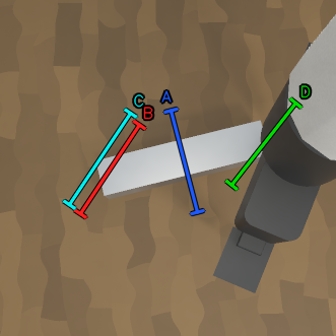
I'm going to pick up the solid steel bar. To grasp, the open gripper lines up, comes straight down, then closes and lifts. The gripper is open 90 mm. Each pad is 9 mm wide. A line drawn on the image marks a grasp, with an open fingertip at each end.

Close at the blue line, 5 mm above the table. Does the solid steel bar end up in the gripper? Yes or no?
Yes
